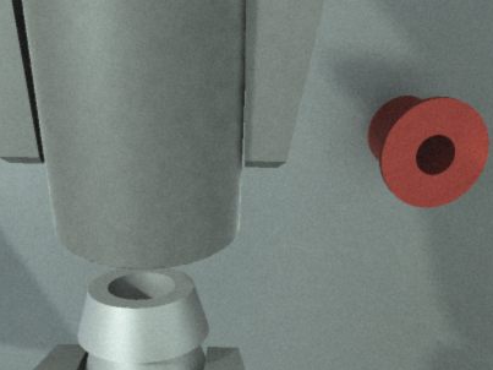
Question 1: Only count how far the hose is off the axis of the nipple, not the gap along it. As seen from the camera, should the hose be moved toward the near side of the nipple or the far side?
far

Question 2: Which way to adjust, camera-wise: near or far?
Far.

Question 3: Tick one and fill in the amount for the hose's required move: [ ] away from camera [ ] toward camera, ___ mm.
Away from camera, 5.2 mm

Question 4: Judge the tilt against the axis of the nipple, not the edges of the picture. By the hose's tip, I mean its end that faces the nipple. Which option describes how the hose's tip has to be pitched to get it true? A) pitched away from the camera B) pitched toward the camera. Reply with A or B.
B

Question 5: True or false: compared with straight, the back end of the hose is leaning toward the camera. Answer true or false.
true

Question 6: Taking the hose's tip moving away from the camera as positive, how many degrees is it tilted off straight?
8.0°

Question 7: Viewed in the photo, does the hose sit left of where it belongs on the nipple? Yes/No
No
